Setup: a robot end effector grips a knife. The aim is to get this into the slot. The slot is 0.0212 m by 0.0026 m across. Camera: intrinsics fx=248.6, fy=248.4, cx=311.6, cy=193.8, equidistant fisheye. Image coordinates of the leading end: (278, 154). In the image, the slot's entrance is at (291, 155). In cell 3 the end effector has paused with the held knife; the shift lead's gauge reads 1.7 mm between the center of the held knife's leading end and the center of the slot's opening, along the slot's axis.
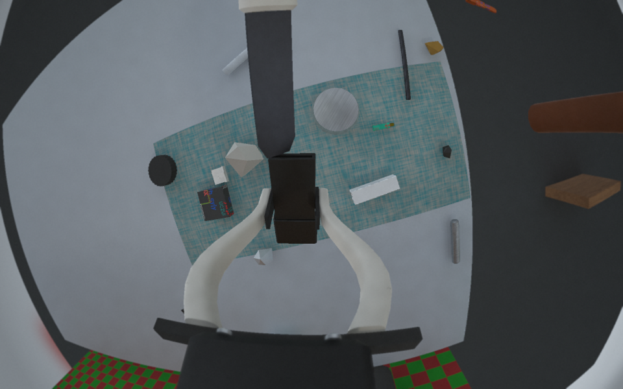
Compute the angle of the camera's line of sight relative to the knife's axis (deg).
59

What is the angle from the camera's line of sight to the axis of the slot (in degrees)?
60

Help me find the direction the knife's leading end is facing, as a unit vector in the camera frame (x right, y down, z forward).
[0.00, 0.76, 0.65]

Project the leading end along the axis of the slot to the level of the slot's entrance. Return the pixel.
(278, 157)

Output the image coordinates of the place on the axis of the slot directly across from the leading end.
(291, 153)

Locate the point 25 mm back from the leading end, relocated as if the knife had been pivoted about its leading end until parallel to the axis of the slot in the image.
(274, 109)

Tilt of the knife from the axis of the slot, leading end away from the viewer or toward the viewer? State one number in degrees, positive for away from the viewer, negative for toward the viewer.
1

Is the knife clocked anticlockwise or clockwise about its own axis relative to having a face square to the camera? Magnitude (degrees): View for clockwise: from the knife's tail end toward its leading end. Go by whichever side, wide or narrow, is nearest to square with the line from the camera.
24 degrees anticlockwise

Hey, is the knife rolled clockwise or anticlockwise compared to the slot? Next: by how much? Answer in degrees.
33 degrees anticlockwise
